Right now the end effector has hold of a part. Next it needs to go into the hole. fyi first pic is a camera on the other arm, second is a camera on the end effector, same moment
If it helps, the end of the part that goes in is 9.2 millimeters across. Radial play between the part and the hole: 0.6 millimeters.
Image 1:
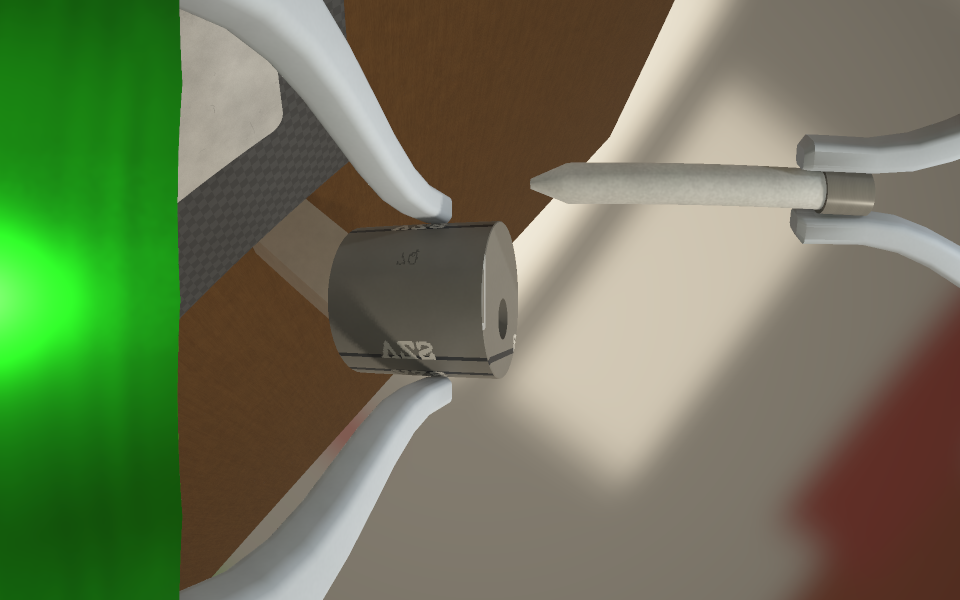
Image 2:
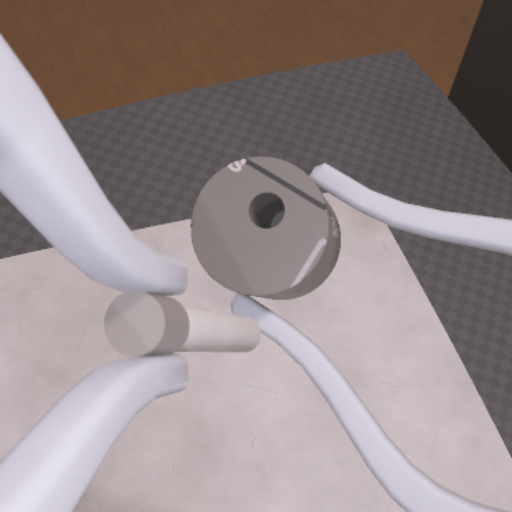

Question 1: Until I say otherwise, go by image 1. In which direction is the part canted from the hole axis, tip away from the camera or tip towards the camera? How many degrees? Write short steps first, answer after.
If it were straight, the part would be seen about 80° from end-on
It's seen about 83° from end-on
Its rear end leans 83 - 80 = 3° away from the camera, so its tip points towards the camera
Final answer: Towards, 3°
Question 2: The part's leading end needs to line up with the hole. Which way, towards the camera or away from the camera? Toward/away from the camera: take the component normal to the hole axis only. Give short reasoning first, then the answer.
Image 1: tip at (530, 183), hole at (503, 318)
Image 2: tip at (251, 335), hole at (266, 210)
Let g be the gap along the axis, d the offset away from image 1's camera, and s the offset downward in image 1
s ≈ -32.0 mm
In image 1 it looks 6.0 mm out along the axis: 0.97 g + 0.22 d + 0.03 s = 6.0
In image 2 it looks -17.3 mm out along the axis: 0.24 g + 0.95 d + 0.19 s = -17.3
Solving: g = 10.5 mm, d = -14.5 mm
Final answer: Away
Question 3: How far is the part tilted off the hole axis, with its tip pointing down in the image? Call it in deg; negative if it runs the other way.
-1
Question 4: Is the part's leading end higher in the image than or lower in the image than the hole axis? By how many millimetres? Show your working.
Tip at (530, 183), hole at (503, 318)
Gap along the axis ≈ 10.4 mm
Pushed straight in, it lands at (485, 186)
Its miss has a component of 133.4 px up in the image
Scale that way ≈ 4.17 px/mm
Offset = 133.4 / 4.17 = 32.0 mm
Final answer: Higher, 32.0 mm
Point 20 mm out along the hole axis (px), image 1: (581, 319)
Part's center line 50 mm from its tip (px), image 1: (751, 186)
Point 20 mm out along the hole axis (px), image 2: (252, 199)
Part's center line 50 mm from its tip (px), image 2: (190, 329)
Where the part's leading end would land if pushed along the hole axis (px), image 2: (259, 334)
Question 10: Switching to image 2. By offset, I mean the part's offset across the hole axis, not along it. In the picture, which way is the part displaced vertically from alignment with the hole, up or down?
Down
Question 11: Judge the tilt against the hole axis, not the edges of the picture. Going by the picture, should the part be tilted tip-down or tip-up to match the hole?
tip-up
